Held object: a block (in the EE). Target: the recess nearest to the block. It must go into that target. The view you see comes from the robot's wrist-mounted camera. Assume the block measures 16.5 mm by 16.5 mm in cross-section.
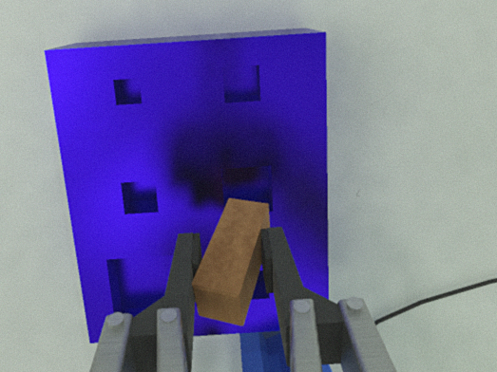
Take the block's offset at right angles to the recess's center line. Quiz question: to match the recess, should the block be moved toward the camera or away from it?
Toward it
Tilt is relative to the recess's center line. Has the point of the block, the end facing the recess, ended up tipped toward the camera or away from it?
Toward the camera
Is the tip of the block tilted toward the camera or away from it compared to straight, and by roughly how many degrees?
Toward the camera, 15.7°
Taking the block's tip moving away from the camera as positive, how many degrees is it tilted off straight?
-15.7°
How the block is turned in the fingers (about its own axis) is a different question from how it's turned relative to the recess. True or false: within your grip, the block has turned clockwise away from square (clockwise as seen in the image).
False
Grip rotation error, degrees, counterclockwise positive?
+3.2°
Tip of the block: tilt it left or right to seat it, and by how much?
Left by 22.0°
